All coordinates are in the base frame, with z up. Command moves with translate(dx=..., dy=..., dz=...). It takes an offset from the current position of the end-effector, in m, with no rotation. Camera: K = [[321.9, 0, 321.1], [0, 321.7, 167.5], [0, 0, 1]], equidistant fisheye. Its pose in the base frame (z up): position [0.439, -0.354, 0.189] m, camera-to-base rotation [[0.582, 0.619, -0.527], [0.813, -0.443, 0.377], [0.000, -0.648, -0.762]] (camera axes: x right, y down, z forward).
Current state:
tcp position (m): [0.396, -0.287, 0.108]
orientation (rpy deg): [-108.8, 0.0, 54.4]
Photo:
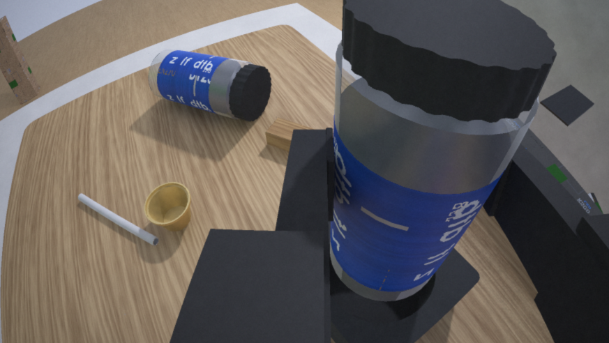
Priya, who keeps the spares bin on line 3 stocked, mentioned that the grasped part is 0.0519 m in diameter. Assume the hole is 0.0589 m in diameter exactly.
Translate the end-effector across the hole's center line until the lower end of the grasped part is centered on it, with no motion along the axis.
translate(dx=0.003, dy=-0.002, dz=0.000)

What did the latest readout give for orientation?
[-108.8, 0.0, 54.4]

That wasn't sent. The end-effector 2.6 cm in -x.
translate(dx=-0.026, dy=0.000, dz=0.000)
